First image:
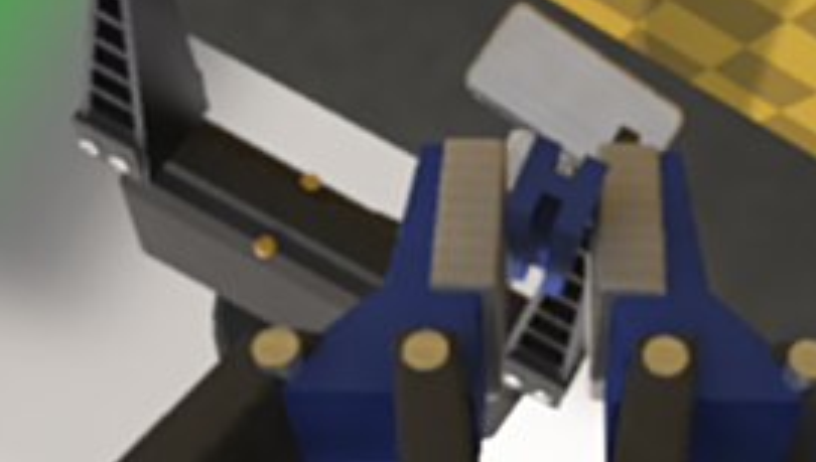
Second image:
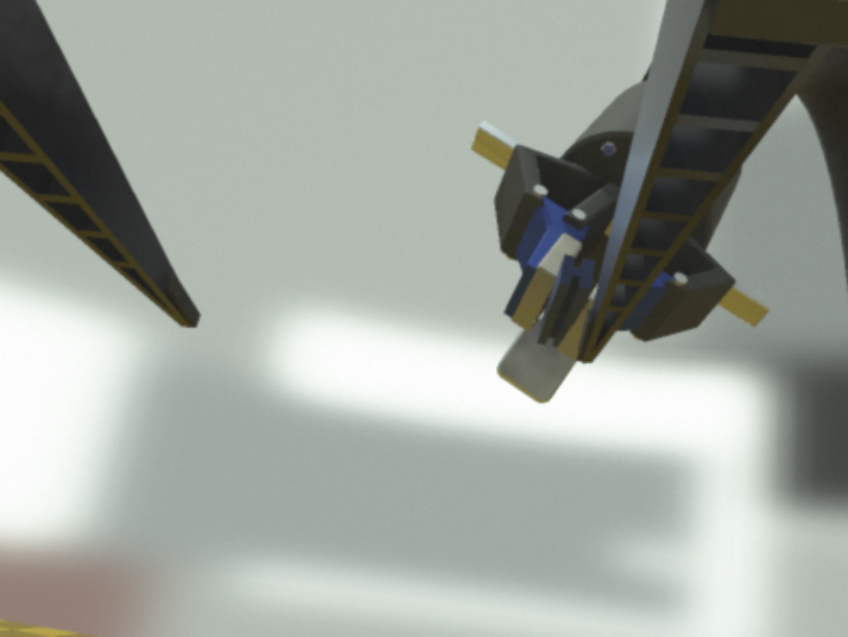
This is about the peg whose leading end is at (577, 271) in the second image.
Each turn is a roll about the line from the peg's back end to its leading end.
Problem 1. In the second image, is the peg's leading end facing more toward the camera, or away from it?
Toward

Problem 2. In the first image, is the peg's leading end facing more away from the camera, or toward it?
Away

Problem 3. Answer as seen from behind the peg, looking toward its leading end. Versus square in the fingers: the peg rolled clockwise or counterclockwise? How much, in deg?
21.6° clockwise
